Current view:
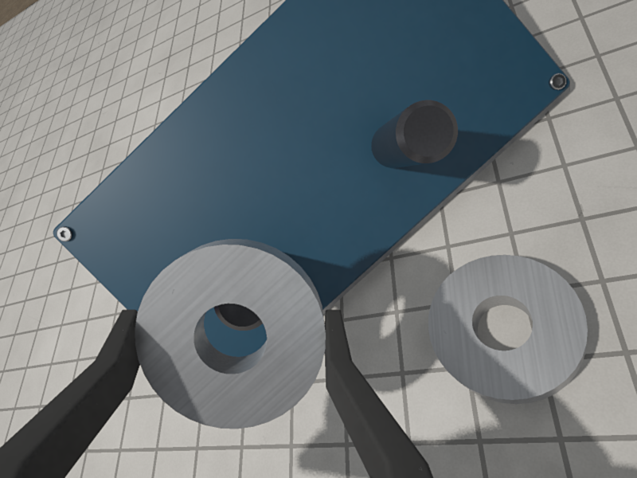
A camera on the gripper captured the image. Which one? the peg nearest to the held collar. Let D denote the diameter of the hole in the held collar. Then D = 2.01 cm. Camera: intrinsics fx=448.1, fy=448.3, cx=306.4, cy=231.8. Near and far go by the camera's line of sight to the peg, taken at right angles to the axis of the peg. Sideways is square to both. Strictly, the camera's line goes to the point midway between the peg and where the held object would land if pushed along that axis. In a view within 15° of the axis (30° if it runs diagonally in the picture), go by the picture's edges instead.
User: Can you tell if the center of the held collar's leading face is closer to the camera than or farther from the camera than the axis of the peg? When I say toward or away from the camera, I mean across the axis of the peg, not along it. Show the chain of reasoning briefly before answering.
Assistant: Leading end at [237, 324], peg at [242, 303]
Gap along the axis ≈ 9.4 mm
Pushed straight on, it lands at [241, 315]
Its miss has a component of 10.6 px farther from the camera
Scale that way ≈ 3.03 px/mm
Offset = 10.6 / 3.03 = 3.5 mm
=> Farther
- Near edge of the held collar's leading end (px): [275, 248]
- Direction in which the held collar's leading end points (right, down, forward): [0.00, -0.11, 0.99]
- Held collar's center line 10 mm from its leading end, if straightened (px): [231, 336]
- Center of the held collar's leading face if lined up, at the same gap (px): [237, 312]
